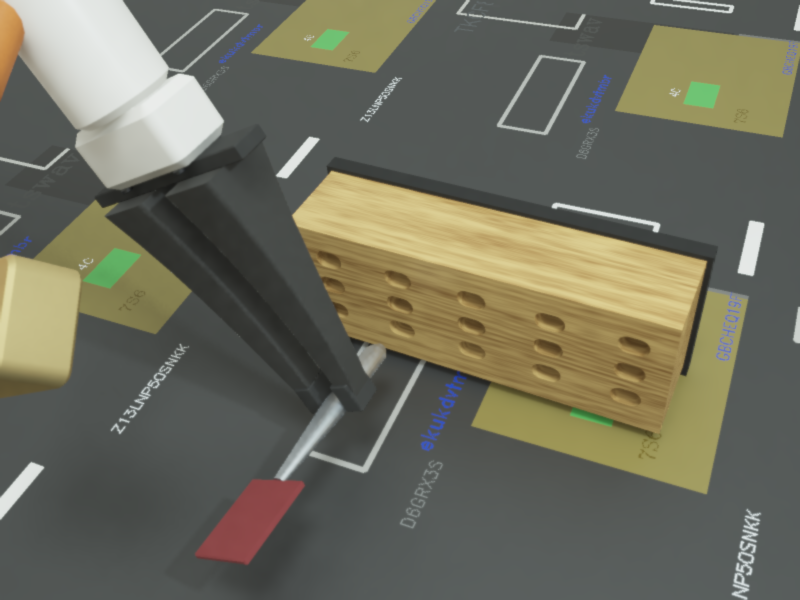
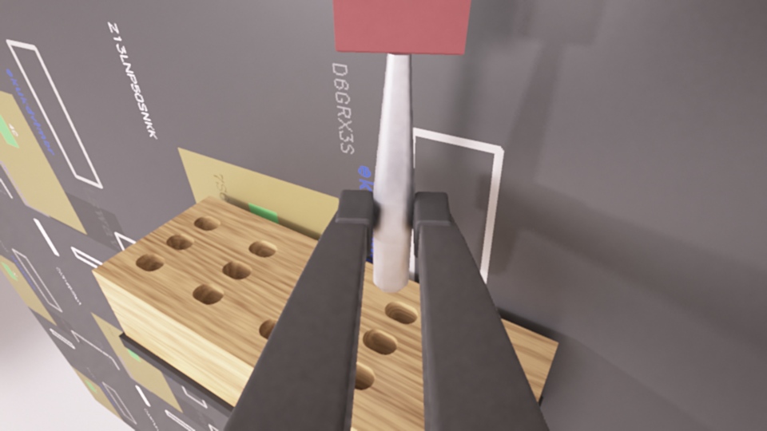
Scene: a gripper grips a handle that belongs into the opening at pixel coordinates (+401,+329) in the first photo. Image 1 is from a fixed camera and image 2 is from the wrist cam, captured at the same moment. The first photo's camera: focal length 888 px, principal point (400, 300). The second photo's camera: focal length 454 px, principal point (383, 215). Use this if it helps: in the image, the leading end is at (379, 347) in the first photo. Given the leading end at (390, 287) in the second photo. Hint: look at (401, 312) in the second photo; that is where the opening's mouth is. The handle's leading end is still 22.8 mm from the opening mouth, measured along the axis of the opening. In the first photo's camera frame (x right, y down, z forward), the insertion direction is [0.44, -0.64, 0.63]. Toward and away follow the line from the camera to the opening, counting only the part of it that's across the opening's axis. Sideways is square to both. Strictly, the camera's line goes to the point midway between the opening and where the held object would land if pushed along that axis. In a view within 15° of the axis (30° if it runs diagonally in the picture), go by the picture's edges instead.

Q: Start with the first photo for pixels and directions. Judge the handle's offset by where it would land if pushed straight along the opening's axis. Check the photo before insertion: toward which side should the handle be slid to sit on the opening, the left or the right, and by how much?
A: The right, 4.1 mm

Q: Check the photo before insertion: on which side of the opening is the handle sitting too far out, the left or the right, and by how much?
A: The left, 4.1 mm

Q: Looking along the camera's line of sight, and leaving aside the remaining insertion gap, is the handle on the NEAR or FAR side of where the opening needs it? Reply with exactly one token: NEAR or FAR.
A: NEAR

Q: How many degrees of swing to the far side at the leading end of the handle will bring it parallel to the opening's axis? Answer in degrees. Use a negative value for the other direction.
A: -1.1

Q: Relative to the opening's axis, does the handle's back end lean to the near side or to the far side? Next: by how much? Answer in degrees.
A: near side, 1.1°

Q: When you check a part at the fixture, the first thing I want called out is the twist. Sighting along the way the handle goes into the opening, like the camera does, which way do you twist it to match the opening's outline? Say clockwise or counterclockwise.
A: clockwise

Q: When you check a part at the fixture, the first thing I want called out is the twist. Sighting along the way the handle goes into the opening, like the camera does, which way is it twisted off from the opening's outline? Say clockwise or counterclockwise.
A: counterclockwise

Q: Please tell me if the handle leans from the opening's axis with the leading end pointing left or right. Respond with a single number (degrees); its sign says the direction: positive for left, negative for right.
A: -2.4

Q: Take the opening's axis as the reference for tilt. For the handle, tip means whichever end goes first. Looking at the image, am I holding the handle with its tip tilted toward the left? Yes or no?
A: No
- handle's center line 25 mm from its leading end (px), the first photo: (352, 383)
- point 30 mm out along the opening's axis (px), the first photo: (373, 371)
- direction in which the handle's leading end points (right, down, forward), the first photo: [0.47, -0.61, 0.64]
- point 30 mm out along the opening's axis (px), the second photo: (403, 257)
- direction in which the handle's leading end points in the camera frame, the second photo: [-0.01, 0.76, 0.65]
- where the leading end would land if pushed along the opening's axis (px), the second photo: (389, 328)
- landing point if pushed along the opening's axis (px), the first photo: (400, 315)

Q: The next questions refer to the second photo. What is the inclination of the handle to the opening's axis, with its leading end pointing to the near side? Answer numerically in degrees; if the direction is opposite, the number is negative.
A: -2.6
